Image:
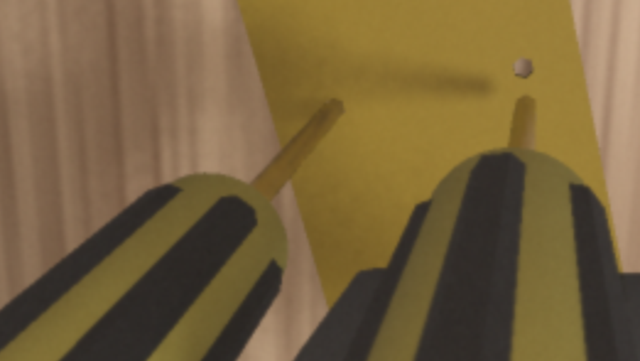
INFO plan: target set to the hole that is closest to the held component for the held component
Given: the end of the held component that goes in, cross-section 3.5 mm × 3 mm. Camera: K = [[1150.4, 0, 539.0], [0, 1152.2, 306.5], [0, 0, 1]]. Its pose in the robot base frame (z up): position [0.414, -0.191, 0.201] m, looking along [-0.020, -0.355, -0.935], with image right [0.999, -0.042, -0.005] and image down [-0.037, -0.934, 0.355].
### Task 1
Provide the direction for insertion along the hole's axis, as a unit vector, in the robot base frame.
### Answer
[0.00, 0.00, -1.00]
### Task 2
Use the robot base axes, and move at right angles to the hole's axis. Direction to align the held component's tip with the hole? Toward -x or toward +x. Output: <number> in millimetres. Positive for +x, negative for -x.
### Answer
-0.6
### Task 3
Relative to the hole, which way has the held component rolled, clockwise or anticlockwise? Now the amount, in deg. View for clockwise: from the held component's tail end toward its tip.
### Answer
Hard to tell from this view: probably between 24° clockwise and 4° anticlockwise. A closer look or another angle would help.
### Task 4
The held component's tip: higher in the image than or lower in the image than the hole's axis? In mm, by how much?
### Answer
2.9 mm lower
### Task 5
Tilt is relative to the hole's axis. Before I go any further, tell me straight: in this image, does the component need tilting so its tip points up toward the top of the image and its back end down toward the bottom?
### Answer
Yes
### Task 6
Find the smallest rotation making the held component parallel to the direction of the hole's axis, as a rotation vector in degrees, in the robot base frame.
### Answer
[3, 0, 0]
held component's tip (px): x=525, y=105
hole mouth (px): x=523, y=68
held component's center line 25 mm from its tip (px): x=523, y=132
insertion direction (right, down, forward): [0.01, -0.36, 0.93]
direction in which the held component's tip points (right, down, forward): [0.00, -0.31, 0.95]
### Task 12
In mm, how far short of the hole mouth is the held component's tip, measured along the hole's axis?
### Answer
Can't tell exactly when looking along the axis: probably 11 to 32 mm. A side view would settle it.
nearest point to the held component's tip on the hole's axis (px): x=521, y=86
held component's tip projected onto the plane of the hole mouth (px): x=527, y=85
